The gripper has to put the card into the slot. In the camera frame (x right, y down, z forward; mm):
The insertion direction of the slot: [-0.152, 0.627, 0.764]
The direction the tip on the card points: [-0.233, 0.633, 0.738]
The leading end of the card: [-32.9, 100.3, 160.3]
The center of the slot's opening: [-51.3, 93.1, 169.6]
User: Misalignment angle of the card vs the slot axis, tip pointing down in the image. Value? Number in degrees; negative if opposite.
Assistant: 1.2
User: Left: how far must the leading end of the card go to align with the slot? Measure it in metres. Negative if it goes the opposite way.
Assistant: 0.018
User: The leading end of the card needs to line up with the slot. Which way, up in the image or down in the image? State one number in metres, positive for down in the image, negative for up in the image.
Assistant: -0.011
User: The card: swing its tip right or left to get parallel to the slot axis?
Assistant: Right
